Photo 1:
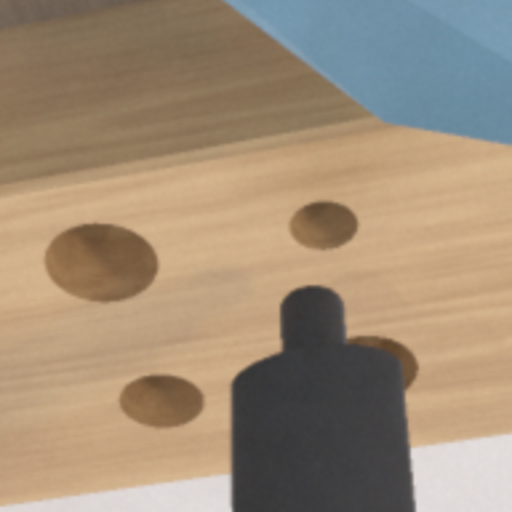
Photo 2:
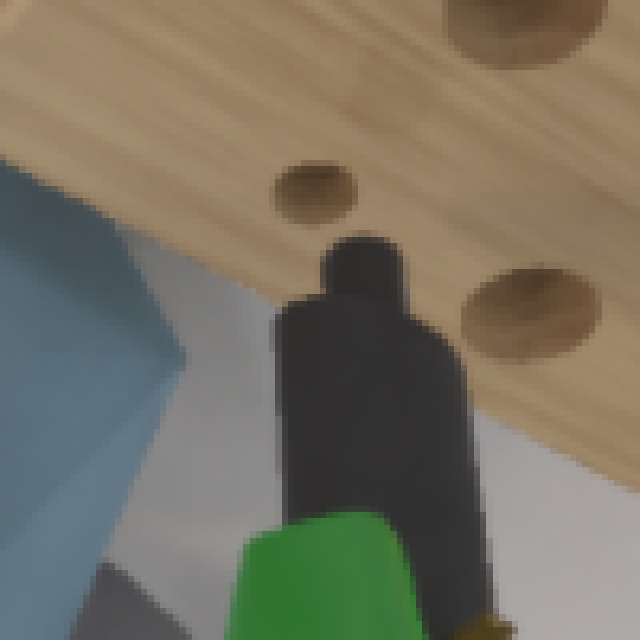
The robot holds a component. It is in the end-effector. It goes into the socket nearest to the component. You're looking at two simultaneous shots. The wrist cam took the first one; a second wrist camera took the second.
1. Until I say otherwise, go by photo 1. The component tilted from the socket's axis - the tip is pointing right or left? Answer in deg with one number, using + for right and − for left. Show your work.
Tip at x=312, y=306
20 mm back along its center line: x=320, y=476
If it were straight, that would be at x=318, y=475
The difference has a component of 2.1 px right
At about 11.42 px/mm, that's 2.1 / 11.42 = 0.2 mm
Its tail end leans asin(0.2 / 20) = 1° that way, so its tip points left
Answer: -1

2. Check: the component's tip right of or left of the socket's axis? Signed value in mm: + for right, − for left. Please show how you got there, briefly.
Tip at x=312, y=306, socket at x=323, y=226
Gap along the axis ≈ 8.0 mm
Pushed straight in, it lands at x=309, y=246
Its miss has a component of 14.9 px left
Scale that way ≈ 10.23 px/mm
Offset = 14.9 / 10.23 = 1.5 mm
Answer: -1.5

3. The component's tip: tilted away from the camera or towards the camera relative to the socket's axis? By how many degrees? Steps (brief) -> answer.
Tip at x=312, y=306
20 mm back along its center line: x=320, y=476
If it were straight, that would be at x=318, y=475
The difference has a component of 0.7 px away from the camera
At about 6.75 px/mm, that's 0.7 / 6.75 = 0.1 mm
Its tail end leans asin(0.1 / 20) = 0° that way
Answer: 0°

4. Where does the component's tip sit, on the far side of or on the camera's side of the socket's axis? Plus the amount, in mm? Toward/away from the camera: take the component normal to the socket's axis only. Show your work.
Photo 1: tip at x=312, y=306, socket at x=323, y=226
Photo 2: tip at x=362, y=263, socket at x=315, y=194
Let g be the gap along the axis, d the offset away from photo 1's camera, and s the offset to the right in photo 1
s ≈ -1.5 mm
In photo 1 it looks 7.6 mm out along the axis: 0.71 g + 0.7 d = 7.6
In photo 2 it looks 5.2 mm out along the axis: 0.7 g - 0.43 d - 0.57 s = 5.2
Solving: g = 7.9 mm, d = 2.8 mm
Answer: far side, 2.8 mm
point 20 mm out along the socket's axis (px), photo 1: x=331, y=384
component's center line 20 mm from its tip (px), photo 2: x=382, y=476
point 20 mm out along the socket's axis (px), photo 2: x=330, y=395
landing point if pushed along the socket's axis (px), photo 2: x=355, y=186
